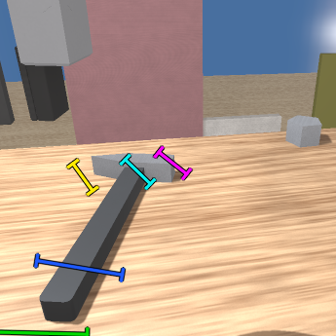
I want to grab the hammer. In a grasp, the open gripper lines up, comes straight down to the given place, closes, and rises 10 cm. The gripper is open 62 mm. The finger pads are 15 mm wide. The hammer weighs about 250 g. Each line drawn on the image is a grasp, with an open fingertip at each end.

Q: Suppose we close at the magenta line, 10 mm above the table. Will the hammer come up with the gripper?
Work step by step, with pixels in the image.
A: Open fingertips: [158, 152] and [186, 174]
Way in: clear.
The fingers overlap it by 11 mm from their tips.
They only catch its edge, so the first finger pushes it aside.
Answer: No
